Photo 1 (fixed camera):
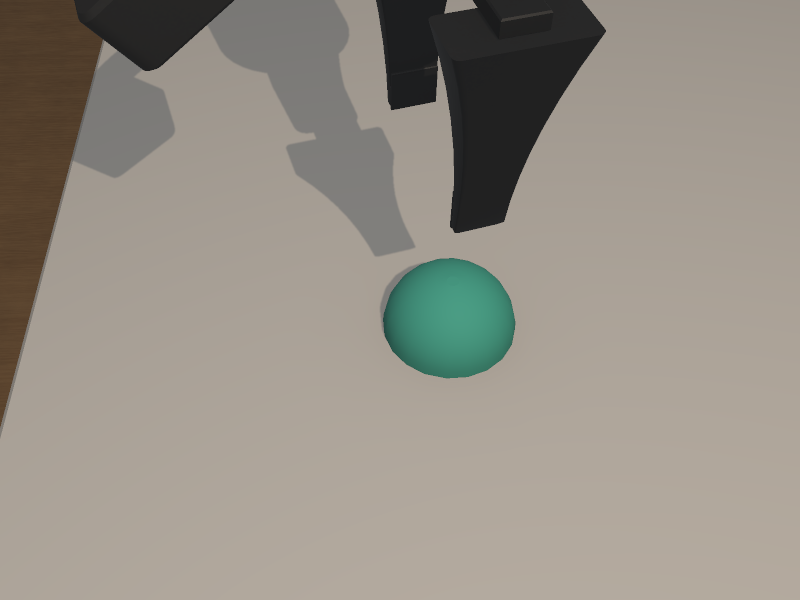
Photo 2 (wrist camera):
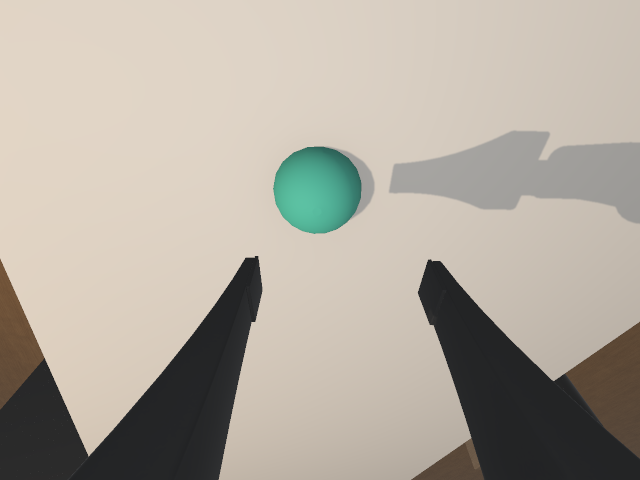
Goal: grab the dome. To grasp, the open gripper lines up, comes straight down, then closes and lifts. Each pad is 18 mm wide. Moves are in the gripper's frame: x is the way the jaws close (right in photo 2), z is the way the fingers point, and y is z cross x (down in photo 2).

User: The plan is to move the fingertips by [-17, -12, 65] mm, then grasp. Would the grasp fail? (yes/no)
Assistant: yes

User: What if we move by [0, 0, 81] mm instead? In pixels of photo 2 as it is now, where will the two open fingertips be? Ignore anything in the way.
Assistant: [283, 185] and [384, 187]

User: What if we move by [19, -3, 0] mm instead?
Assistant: [308, 269] and [472, 272]

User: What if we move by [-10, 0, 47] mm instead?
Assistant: [257, 212] and [378, 215]

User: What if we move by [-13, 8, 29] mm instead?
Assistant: [245, 244] and [374, 246]

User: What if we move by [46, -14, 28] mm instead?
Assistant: [374, 208] and [516, 211]

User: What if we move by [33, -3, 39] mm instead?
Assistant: [340, 217] and [466, 220]

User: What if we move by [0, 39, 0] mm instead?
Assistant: [268, 335] and [403, 337]
